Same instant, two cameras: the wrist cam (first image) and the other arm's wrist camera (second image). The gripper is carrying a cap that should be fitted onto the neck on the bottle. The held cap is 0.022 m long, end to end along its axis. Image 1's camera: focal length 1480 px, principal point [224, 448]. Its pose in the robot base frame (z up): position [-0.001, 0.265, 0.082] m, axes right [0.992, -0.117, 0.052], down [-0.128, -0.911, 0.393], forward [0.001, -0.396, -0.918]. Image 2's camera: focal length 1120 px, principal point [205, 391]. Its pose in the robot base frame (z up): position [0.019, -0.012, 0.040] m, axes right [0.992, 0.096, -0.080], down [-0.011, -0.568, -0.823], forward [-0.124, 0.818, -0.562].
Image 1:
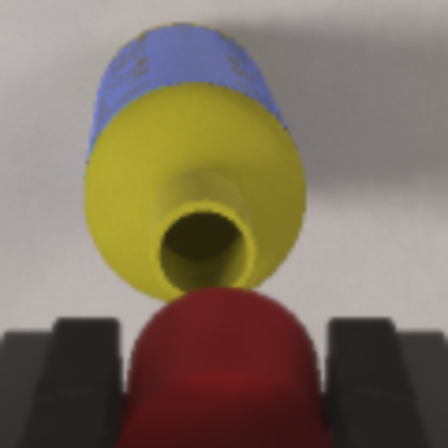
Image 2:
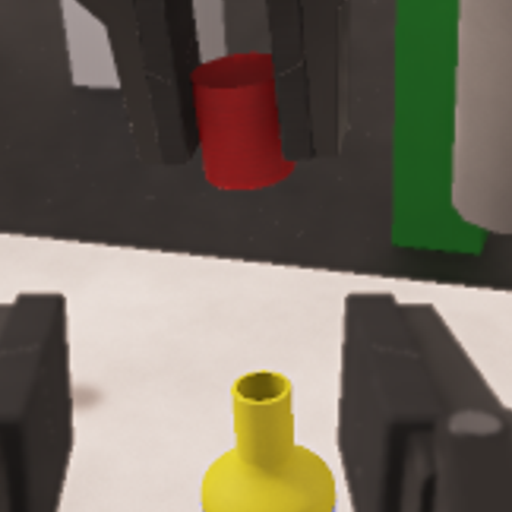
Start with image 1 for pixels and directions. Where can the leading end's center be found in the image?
[224, 376]

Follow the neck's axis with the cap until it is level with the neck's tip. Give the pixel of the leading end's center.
[202, 235]

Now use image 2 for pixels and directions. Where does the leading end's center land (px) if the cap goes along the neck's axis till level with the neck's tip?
[263, 380]

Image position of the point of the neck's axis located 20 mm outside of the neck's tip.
[256, 314]

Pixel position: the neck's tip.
[261, 386]

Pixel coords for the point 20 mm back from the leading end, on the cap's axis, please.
[239, 80]

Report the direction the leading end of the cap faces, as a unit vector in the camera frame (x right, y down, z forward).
[0.14, 0.80, 0.58]

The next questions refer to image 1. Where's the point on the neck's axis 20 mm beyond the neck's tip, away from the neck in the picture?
[209, 298]

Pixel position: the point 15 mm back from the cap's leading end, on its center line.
[224, 439]

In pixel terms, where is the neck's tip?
[203, 254]

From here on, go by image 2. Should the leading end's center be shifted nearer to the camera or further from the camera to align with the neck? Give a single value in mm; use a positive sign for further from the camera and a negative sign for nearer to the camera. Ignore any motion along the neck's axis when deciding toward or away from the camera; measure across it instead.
-3

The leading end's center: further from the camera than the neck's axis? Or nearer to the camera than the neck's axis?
Further

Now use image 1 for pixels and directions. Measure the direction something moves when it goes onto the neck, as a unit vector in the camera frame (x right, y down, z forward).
[-0.05, -0.39, 0.92]

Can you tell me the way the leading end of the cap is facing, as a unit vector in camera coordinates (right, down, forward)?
[0.00, -0.43, 0.90]

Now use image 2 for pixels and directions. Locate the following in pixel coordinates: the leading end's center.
[250, 170]
